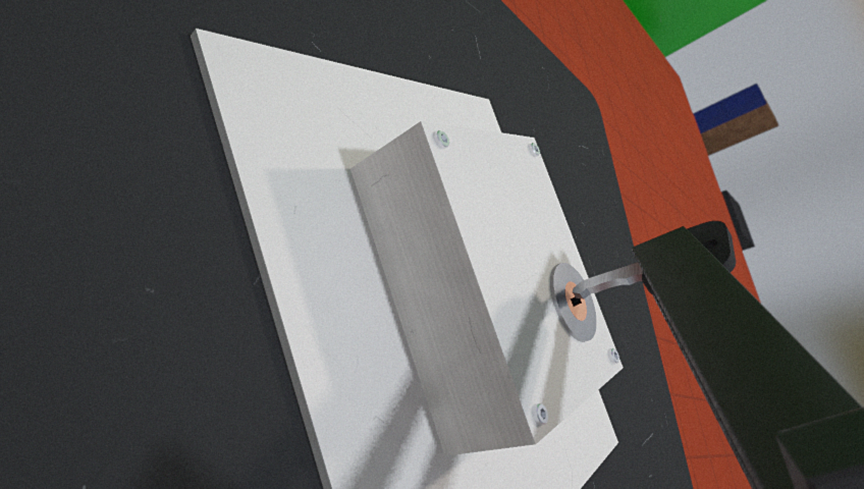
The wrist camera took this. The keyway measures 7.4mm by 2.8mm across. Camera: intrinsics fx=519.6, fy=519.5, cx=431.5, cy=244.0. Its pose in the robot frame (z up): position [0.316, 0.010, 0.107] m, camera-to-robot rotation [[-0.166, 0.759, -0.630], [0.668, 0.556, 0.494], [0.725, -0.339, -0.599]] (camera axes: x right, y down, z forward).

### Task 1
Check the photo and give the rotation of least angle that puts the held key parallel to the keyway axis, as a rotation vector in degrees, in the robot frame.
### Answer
[1, 0, 0]
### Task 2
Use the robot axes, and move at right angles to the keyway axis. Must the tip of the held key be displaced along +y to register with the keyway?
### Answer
yes
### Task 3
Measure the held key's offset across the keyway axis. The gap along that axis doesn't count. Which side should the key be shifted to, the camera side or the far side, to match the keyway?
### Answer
The far side, 3 mm.
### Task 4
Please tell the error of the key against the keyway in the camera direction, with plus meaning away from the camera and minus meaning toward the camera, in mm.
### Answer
-3 mm
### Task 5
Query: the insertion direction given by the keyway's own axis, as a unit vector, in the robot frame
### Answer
[0.00, 0.00, -1.00]
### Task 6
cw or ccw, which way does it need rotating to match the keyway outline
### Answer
cw
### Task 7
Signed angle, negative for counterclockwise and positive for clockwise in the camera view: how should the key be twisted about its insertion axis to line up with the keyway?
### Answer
32°
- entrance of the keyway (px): (576, 300)
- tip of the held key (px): (574, 293)
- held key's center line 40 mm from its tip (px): (706, 251)
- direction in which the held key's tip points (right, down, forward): [-0.73, 0.34, 0.59]
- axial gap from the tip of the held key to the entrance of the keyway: 2 mm
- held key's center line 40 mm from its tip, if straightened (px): (705, 251)
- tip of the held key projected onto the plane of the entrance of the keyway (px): (569, 294)
